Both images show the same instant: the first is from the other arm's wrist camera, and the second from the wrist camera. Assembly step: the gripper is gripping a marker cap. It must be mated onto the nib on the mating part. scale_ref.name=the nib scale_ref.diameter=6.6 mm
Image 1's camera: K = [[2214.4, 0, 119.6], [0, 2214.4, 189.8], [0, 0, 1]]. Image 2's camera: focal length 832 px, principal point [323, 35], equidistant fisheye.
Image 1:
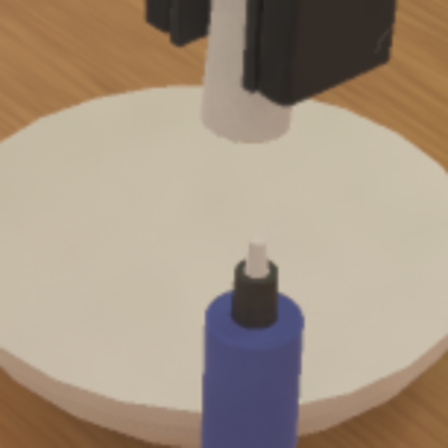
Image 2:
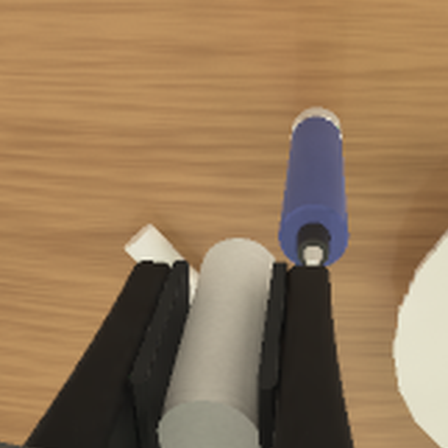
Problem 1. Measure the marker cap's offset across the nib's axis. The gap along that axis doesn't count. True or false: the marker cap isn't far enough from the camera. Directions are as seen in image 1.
True
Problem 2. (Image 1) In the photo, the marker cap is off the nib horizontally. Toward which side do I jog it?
The right side
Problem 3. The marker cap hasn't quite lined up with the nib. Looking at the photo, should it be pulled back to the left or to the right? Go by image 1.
It should be pulled back to the right.
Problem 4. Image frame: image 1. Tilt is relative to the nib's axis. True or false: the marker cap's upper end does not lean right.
false
